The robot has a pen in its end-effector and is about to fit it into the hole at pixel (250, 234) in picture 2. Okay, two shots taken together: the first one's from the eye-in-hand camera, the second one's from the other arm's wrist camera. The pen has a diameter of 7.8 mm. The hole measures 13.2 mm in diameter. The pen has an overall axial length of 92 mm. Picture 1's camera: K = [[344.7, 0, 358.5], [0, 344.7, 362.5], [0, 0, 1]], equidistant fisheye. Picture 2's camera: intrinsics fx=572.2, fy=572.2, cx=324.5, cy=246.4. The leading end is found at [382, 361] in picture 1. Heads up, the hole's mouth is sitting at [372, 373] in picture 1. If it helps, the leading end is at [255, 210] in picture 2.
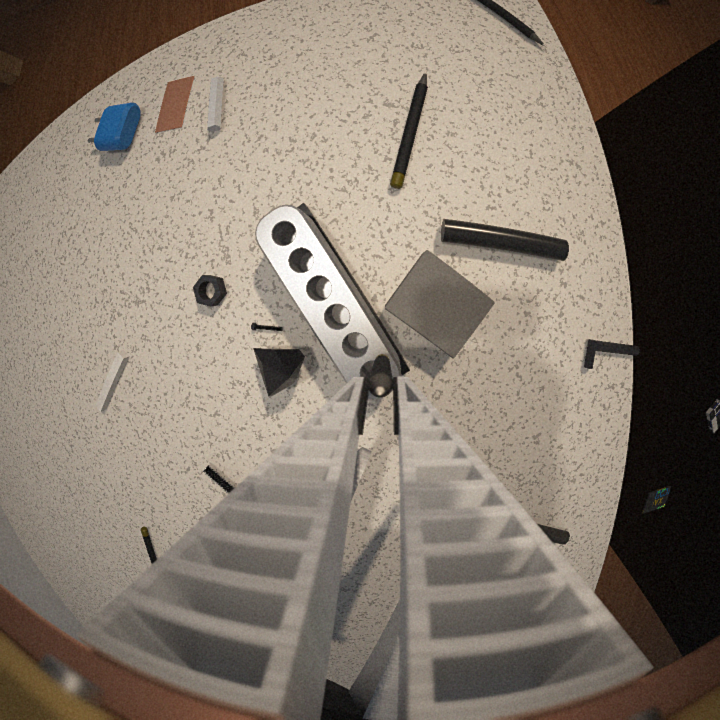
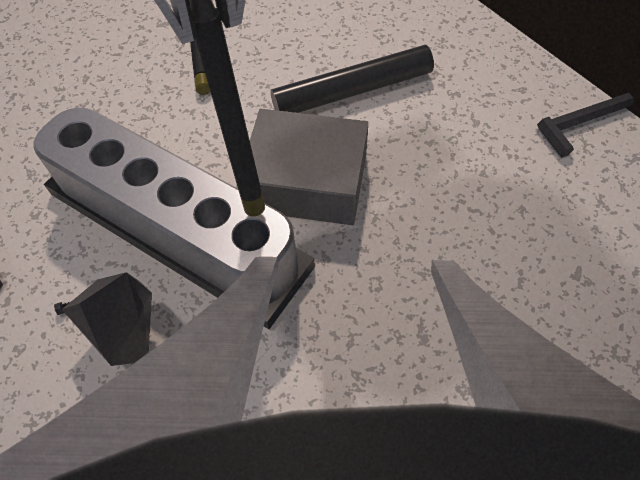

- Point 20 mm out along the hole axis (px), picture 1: [371, 383]
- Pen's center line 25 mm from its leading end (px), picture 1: [381, 366]
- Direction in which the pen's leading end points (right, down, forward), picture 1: [0.07, -0.09, 0.99]
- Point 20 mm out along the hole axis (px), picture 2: [242, 203]
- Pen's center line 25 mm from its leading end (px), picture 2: [242, 160]
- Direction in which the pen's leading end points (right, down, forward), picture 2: [0.07, 0.60, 0.80]
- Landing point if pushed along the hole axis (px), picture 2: [256, 214]
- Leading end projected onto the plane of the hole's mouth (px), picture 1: [382, 360]
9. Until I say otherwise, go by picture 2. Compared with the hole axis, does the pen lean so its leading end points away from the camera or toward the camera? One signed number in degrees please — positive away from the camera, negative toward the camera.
-7.8
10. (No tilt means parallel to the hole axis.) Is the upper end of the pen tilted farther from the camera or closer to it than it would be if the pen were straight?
farther
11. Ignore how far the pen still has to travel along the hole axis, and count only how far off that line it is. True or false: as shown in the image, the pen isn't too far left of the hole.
True
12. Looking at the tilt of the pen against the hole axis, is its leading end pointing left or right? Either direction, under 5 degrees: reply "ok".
ok
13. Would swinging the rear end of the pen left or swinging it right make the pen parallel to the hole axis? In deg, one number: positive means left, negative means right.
-1.1
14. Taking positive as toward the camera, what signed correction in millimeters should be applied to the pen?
+8 mm
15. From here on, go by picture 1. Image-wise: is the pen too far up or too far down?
Too far up
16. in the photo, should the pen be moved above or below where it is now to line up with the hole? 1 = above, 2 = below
2
